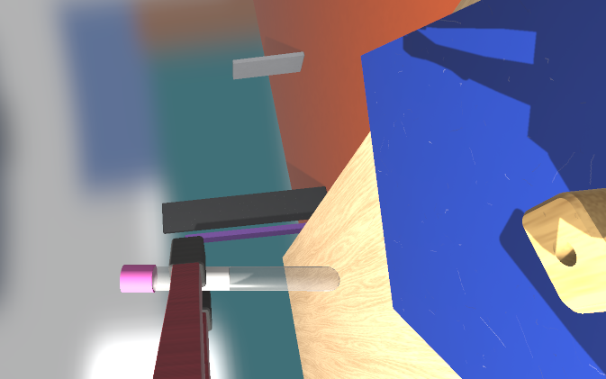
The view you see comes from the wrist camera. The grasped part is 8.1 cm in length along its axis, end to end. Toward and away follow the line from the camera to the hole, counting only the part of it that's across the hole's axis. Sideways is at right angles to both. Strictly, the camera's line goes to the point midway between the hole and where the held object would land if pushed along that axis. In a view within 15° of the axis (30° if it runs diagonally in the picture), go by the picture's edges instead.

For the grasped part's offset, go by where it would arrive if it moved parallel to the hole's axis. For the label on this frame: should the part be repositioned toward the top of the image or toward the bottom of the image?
Top
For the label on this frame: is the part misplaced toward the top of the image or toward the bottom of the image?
Bottom
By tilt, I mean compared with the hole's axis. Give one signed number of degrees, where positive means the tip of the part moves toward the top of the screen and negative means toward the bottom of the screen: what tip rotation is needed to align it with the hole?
5.1
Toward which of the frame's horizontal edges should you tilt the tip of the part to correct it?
Toward the top edge
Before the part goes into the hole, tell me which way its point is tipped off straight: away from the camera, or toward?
Toward
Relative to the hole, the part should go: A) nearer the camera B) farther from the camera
B
